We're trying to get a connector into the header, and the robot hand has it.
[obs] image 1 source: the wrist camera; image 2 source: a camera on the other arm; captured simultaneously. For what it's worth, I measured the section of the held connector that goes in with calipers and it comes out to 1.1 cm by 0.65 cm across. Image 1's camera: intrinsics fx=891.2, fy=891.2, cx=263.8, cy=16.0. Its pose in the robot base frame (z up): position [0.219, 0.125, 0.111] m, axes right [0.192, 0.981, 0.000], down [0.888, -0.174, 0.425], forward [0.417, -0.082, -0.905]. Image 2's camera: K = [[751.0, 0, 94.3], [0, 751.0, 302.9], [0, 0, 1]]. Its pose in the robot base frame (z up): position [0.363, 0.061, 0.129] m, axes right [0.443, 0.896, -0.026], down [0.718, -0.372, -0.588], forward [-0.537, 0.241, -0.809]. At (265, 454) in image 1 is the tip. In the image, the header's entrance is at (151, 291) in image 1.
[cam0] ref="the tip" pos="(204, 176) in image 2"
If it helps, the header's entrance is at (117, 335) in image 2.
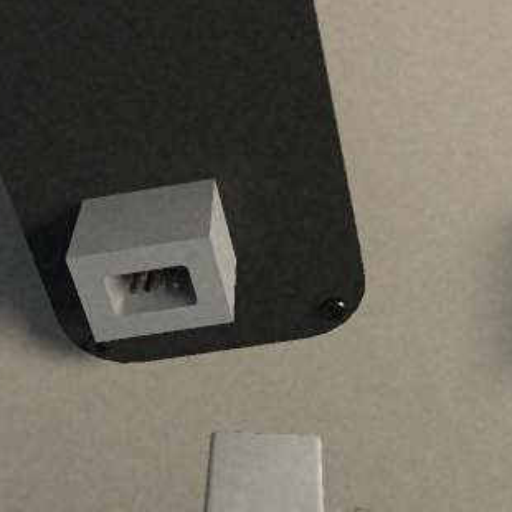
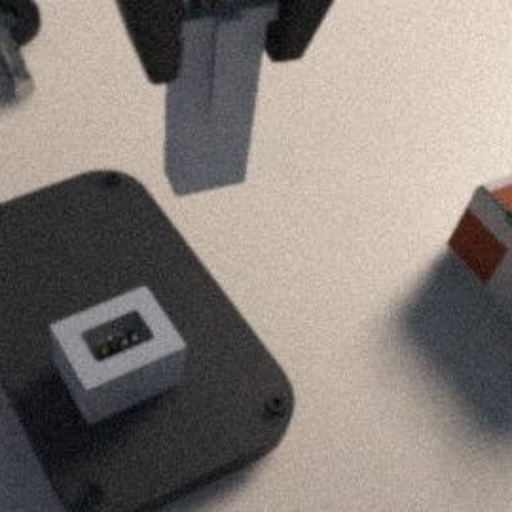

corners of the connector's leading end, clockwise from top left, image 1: (210, 428), (320, 433), (317, 479), (210, 474)
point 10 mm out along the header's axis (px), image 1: (141, 348)
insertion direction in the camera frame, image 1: [0.00, -0.43, 0.91]
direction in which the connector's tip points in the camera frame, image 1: [0.03, -0.40, 0.91]
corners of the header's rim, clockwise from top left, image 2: (79, 333), (136, 308), (155, 337), (96, 363)
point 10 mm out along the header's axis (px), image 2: (117, 301)
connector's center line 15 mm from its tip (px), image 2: (210, 94)
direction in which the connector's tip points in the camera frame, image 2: [0.06, 0.60, 0.80]
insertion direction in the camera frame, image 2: [0.03, 0.59, 0.81]
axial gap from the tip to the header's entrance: 29 mm
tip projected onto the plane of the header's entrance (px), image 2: (189, 292)
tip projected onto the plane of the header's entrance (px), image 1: (264, 260)
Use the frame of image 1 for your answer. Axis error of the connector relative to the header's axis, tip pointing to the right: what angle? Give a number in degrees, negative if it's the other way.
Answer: 2
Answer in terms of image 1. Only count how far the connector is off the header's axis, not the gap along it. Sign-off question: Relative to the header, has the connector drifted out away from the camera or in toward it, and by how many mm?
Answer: In toward the camera, 7 mm
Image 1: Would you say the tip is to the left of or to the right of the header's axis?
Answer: right
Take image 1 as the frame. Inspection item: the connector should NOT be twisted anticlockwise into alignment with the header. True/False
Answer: False
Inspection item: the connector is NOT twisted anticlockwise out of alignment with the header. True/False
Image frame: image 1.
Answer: True
